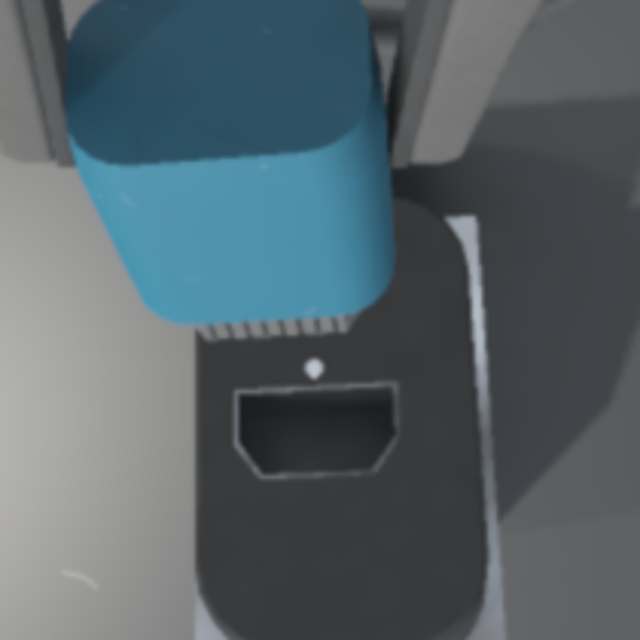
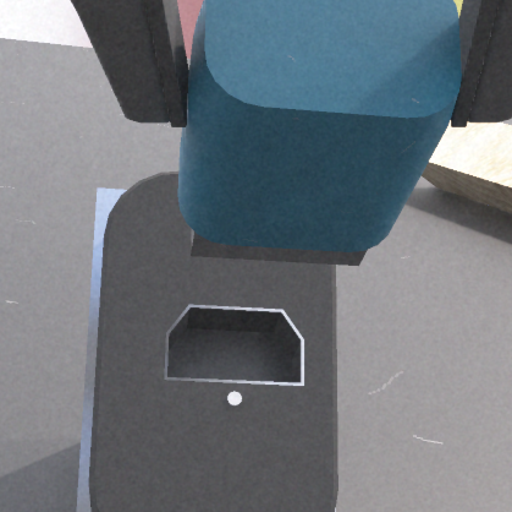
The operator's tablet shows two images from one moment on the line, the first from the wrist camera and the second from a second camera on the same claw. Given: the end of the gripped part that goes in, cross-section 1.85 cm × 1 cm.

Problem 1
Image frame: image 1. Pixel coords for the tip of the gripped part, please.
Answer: [275, 287]

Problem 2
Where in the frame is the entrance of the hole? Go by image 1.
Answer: [315, 431]

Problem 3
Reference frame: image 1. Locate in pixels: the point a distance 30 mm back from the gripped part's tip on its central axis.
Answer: [229, 120]

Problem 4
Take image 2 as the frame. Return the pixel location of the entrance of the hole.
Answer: [235, 344]

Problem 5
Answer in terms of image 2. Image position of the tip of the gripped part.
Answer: [275, 220]

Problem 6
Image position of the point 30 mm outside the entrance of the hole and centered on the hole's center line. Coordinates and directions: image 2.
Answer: [260, 267]

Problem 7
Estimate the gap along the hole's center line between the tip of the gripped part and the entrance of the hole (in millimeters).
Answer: 44 mm

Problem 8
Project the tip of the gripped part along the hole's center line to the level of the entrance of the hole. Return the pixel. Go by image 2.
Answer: [236, 343]

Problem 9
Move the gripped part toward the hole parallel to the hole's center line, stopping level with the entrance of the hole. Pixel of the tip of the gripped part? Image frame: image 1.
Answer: [315, 432]

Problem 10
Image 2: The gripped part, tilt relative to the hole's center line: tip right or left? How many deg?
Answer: 0°

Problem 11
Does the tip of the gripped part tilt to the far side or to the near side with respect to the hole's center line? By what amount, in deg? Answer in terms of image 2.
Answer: 0°

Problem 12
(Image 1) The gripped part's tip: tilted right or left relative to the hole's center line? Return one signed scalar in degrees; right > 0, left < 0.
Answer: 0
